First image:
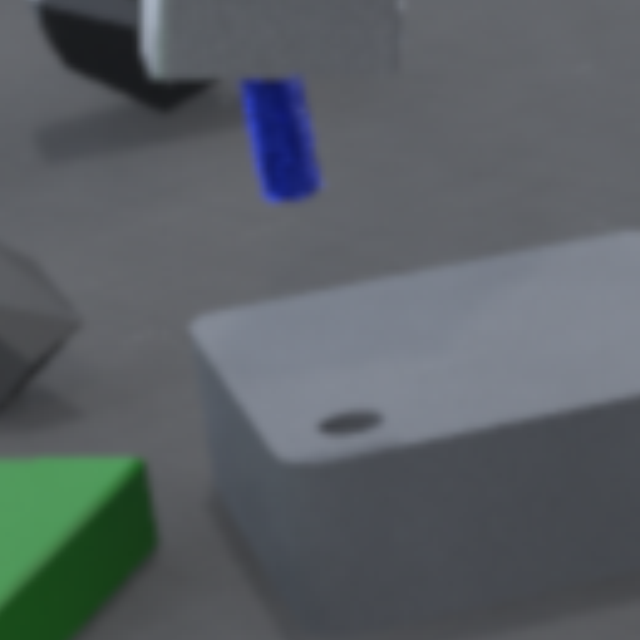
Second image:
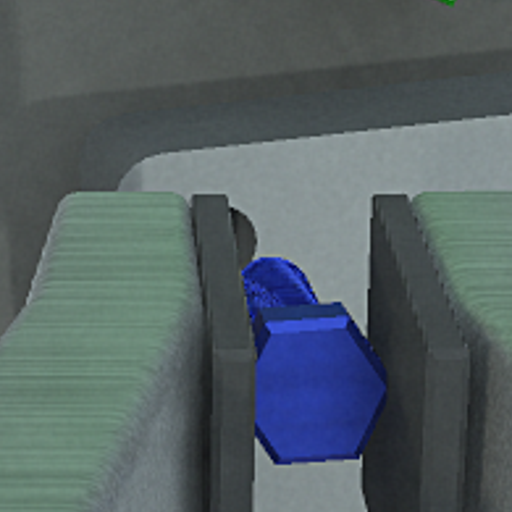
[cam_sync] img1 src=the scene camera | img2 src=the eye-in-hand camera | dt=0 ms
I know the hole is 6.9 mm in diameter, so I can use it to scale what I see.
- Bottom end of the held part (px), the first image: [292, 190]
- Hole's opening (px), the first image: [350, 423]
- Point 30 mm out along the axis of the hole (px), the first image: [308, 133]
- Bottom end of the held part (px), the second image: [271, 293]
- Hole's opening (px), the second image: [219, 243]
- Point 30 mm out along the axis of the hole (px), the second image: [309, 342]
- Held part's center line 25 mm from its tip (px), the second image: [305, 376]
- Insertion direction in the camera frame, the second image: [-0.15, -0.13, 0.98]
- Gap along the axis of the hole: 25 mm
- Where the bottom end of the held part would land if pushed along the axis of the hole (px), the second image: [200, 216]
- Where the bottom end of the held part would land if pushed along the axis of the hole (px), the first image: [328, 433]

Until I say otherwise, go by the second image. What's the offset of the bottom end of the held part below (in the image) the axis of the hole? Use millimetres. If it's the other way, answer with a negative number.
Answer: -3

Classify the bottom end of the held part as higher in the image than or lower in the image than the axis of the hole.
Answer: Higher

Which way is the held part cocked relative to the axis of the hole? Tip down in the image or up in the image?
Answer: Down

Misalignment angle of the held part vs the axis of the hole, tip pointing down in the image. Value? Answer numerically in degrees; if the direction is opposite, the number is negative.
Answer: 3

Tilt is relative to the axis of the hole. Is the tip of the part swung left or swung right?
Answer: It's swung right.

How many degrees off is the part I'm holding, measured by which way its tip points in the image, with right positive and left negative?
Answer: 9°

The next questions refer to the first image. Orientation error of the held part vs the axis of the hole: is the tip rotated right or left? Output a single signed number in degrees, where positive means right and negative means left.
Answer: 2
